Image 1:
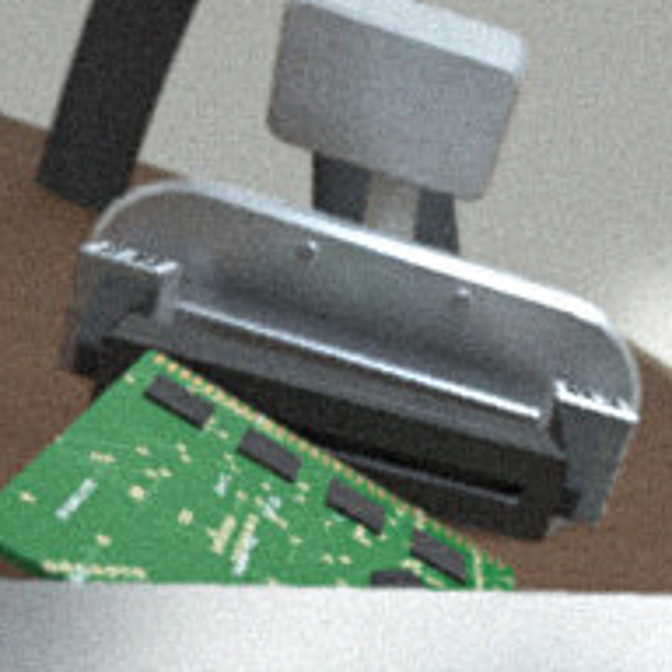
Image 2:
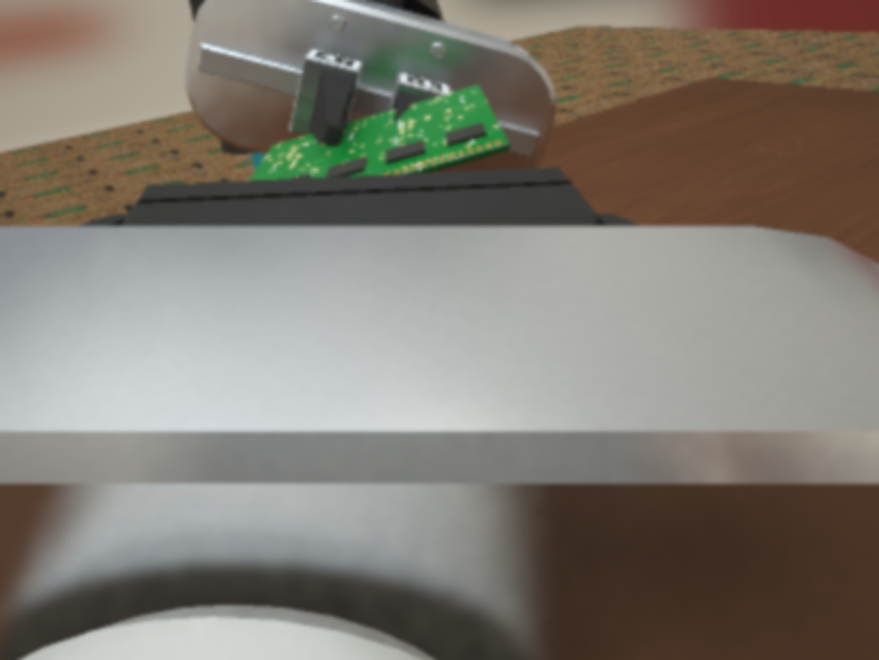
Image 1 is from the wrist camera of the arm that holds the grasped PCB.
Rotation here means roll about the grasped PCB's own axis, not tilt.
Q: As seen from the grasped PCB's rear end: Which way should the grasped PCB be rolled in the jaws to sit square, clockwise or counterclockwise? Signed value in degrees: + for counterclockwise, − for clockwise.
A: +31
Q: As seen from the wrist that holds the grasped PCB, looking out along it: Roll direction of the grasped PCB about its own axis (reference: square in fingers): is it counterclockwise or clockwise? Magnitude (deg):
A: Clockwise, 31 deg
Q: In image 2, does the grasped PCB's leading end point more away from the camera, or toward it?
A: Toward
